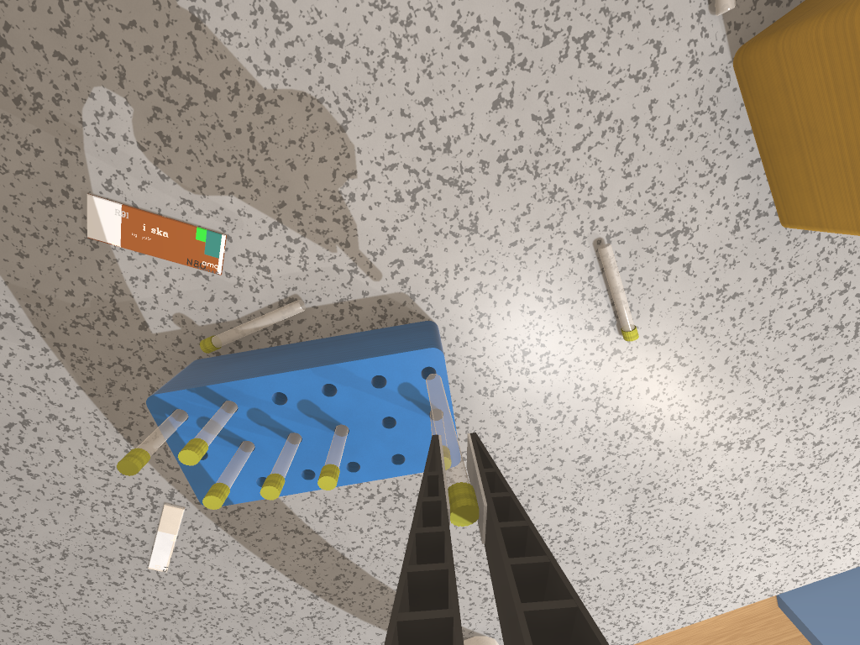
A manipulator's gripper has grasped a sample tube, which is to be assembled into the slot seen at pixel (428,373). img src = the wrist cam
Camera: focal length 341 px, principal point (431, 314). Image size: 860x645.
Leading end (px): (433, 379)
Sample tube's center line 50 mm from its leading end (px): (449, 446)
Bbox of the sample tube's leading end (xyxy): [426, 373, 440, 385]
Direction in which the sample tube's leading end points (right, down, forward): [-0.13, -0.40, 0.91]
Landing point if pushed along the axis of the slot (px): (430, 353)
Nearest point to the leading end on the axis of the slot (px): (431, 402)
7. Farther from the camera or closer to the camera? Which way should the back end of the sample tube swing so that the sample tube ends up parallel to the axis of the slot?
Closer
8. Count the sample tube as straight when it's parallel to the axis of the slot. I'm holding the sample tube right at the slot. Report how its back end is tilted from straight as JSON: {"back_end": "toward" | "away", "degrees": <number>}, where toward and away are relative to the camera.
{"back_end": "away", "degrees": 3.7}
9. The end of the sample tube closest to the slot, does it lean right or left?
It leans left.
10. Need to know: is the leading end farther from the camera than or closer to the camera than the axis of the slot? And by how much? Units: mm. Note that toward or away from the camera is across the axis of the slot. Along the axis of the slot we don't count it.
Closer, 15 mm
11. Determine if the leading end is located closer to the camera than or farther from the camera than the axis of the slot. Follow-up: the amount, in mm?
Closer, 15 mm
